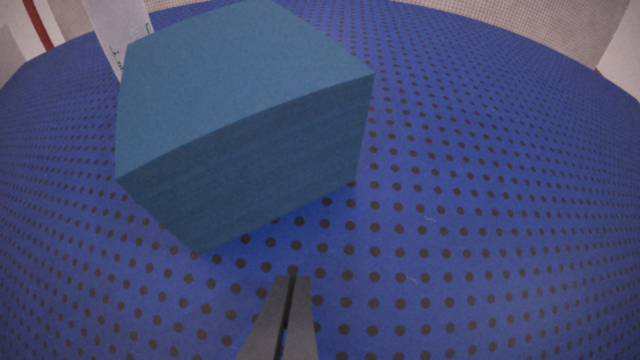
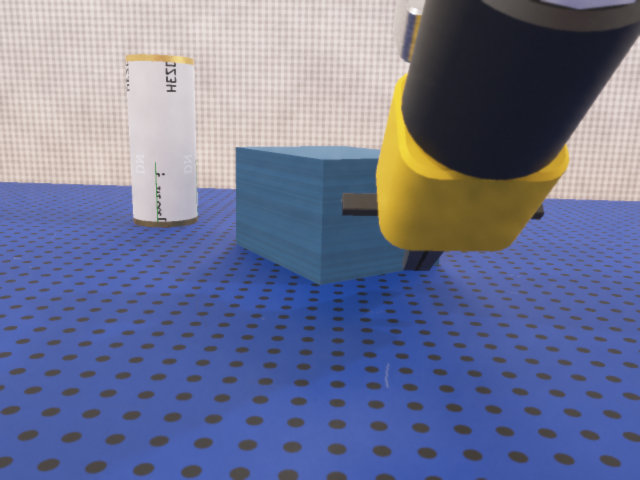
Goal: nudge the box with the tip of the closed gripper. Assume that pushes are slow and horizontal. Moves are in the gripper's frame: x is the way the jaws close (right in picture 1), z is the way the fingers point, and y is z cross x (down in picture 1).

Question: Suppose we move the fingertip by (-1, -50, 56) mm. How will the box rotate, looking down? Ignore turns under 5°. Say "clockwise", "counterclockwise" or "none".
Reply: counterclockwise

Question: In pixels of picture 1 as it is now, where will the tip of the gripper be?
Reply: (302, 139)

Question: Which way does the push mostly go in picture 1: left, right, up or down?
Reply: up

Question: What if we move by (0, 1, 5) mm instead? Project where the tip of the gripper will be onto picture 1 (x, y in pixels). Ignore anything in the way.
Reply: (295, 274)

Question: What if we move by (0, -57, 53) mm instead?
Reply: (303, 126)

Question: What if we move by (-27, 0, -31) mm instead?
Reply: (204, 325)
